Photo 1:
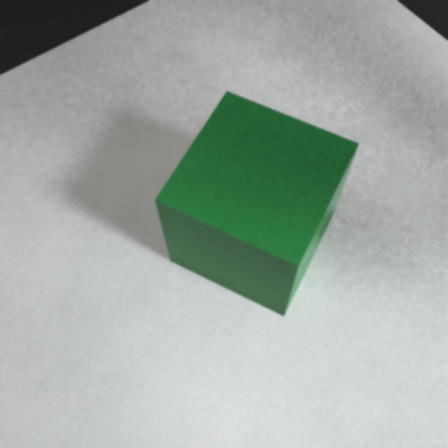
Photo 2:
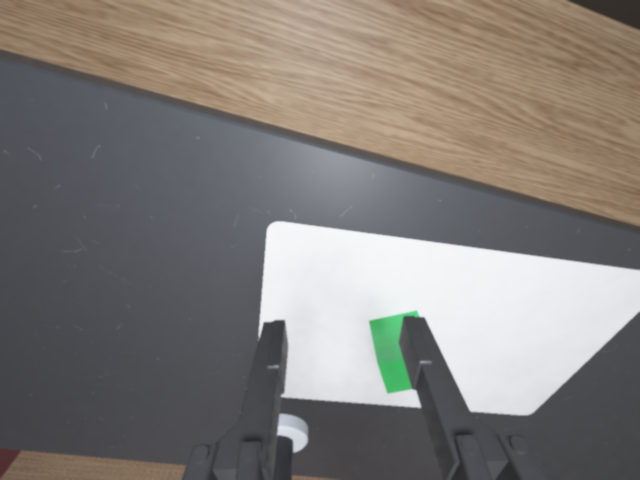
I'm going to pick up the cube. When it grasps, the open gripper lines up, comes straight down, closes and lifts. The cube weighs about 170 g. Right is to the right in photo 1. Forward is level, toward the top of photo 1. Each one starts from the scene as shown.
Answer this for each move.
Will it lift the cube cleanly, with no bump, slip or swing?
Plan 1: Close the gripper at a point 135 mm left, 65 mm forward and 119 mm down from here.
No.
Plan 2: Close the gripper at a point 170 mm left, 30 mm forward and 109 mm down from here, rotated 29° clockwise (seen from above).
No.
